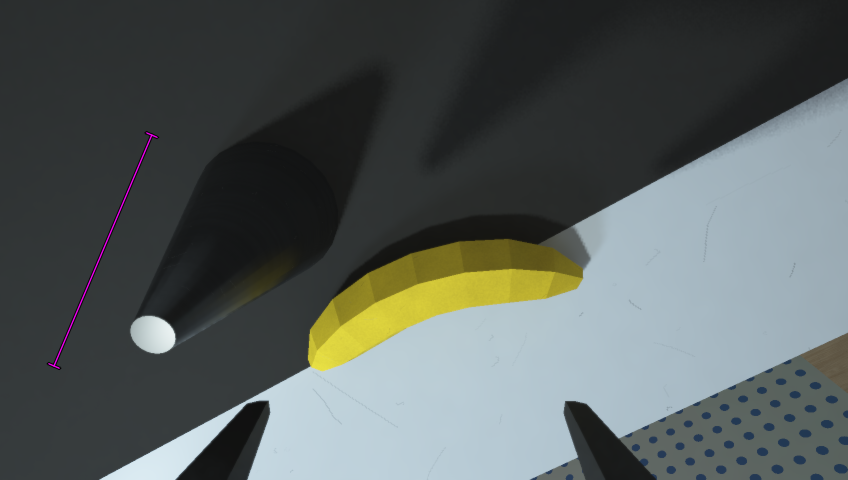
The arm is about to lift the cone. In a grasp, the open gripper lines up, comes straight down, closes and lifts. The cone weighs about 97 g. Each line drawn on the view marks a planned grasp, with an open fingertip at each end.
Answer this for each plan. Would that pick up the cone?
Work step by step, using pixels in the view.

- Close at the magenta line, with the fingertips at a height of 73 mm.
Open fingertips: (53, 365) and (151, 135)
Way in: clear.
Between the pads: nothing. They close 12 mm to the side of it.
Answer: No.
